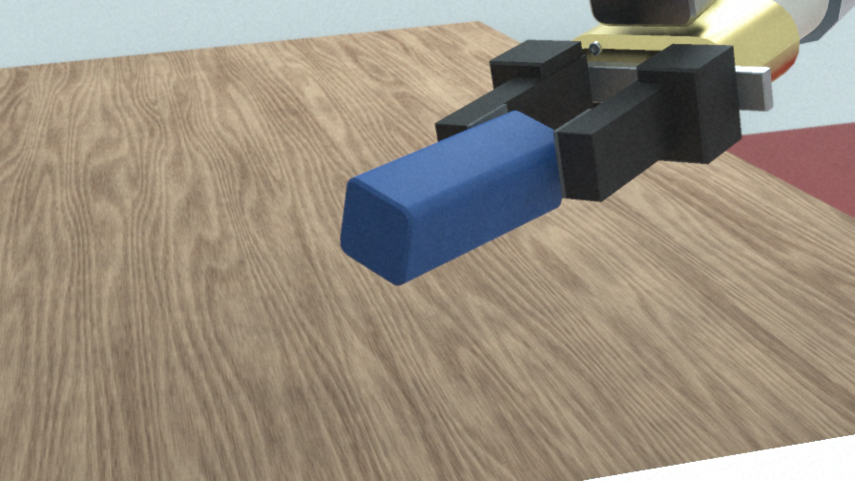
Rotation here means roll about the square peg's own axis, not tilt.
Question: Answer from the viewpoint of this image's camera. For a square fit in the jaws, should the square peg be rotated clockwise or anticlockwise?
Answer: anticlockwise
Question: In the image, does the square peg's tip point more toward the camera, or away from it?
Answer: toward
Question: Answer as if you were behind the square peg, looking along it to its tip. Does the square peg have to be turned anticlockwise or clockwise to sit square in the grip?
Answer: clockwise
